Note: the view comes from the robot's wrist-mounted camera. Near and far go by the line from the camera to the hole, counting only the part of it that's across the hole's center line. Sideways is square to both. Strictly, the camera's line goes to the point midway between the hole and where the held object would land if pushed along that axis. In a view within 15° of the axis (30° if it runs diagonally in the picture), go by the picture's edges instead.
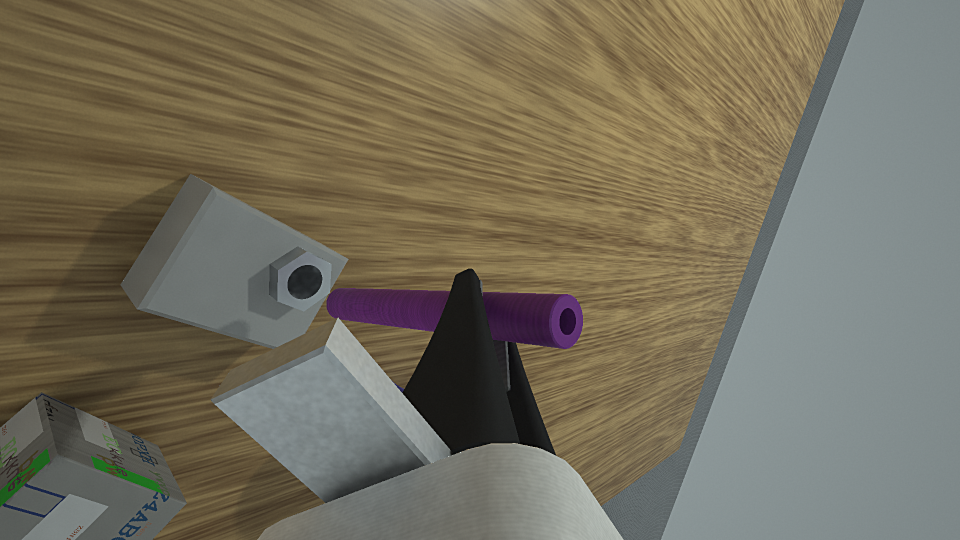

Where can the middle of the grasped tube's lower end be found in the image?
[341, 303]

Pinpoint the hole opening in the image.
[305, 282]

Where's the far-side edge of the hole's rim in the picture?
[317, 291]

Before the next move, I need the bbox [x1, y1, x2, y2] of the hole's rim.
[287, 264, 322, 299]

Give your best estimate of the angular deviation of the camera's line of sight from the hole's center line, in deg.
34°

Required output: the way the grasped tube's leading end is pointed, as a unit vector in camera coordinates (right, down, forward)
[-0.68, 0.01, 0.73]

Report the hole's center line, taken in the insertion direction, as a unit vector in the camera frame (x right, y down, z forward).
[-0.70, -0.32, 0.64]

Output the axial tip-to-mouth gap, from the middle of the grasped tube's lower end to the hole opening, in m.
0.0220 m

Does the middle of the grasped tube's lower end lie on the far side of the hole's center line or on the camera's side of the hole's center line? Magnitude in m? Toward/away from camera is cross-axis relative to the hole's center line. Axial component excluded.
far side, 0.0056 m

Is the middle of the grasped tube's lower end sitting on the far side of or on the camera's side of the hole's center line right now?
far side

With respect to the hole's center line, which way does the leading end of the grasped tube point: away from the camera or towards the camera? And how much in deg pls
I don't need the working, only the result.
away, 15°

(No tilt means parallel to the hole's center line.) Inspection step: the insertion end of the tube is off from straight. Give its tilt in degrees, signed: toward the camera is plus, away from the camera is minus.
-15°

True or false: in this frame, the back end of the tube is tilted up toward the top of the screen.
True

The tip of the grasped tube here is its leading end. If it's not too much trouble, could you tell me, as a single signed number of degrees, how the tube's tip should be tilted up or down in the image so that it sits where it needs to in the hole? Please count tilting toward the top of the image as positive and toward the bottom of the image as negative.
+13°

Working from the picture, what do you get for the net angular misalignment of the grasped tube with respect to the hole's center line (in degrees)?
20°
